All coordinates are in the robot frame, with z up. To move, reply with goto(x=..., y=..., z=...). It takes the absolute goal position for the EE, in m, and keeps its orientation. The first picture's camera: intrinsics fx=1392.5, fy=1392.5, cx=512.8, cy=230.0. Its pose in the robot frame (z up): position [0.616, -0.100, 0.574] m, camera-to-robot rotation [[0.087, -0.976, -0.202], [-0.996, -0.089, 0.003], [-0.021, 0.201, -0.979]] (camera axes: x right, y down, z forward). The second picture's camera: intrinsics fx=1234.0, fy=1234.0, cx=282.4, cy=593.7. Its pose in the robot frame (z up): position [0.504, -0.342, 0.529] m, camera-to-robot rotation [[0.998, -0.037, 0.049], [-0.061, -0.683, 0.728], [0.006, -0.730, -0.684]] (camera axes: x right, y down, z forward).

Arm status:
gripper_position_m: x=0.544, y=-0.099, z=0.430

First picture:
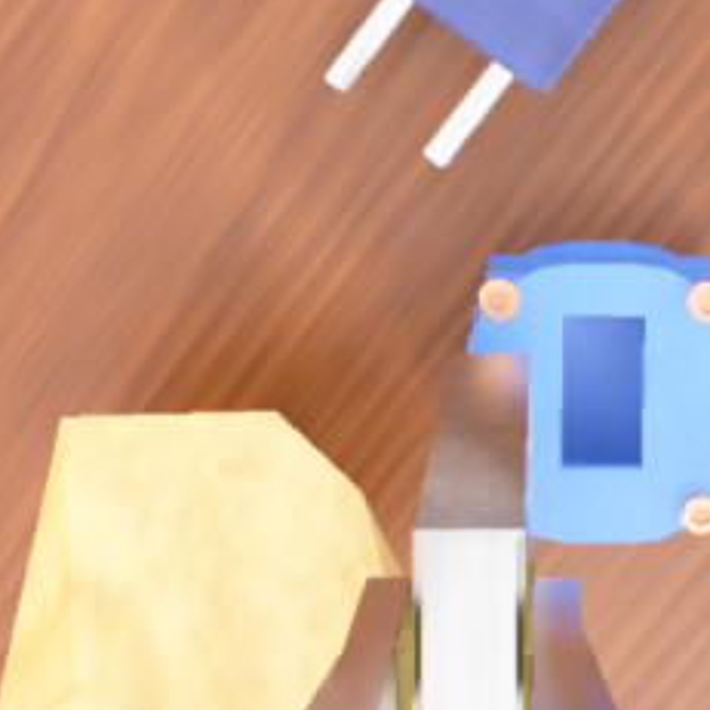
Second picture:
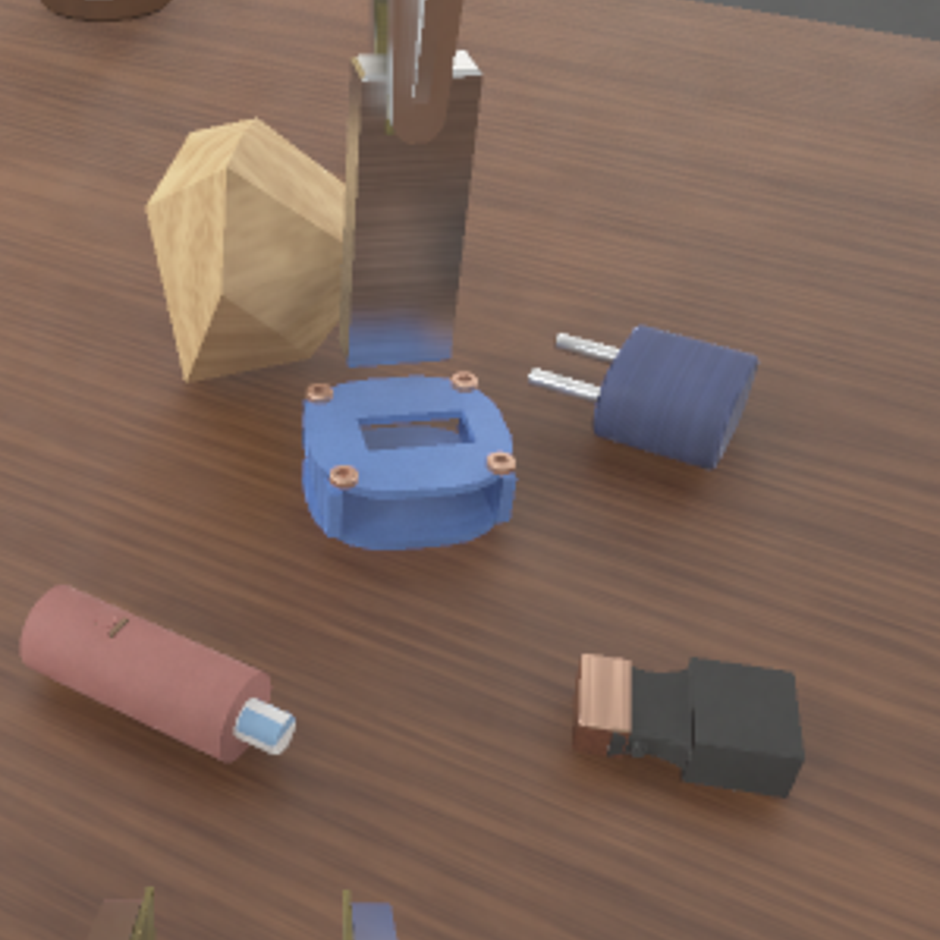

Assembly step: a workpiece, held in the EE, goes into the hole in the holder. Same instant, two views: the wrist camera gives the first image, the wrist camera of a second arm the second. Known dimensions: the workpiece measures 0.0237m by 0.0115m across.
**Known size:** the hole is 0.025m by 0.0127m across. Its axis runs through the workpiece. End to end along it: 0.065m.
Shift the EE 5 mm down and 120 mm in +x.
goto(x=0.664, y=-0.099, z=0.425)
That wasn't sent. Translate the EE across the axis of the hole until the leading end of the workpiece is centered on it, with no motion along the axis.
goto(x=0.548, y=-0.116, z=0.430)
